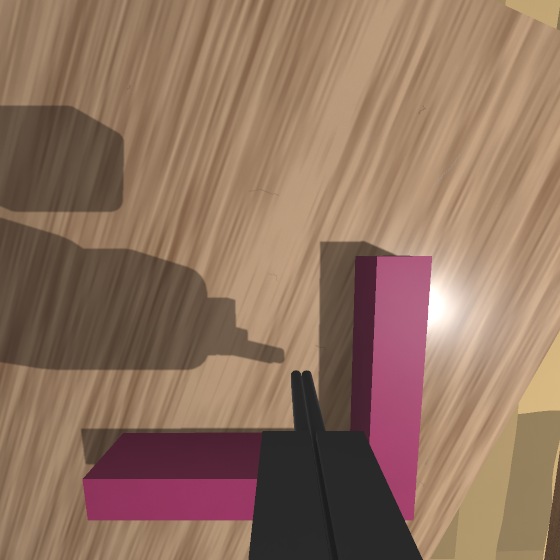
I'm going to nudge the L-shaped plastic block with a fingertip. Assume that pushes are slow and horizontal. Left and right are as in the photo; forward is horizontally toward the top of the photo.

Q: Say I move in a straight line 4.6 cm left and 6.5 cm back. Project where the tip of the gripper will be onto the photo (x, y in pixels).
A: (216, 485)

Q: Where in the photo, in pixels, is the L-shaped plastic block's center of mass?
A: (302, 429)

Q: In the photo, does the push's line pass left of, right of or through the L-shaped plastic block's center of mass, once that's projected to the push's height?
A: Left of it

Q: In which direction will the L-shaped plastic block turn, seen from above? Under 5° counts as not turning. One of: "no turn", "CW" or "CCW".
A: CCW

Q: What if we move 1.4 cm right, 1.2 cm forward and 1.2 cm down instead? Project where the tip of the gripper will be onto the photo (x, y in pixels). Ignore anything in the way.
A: (323, 346)

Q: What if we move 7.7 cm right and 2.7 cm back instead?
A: (443, 425)
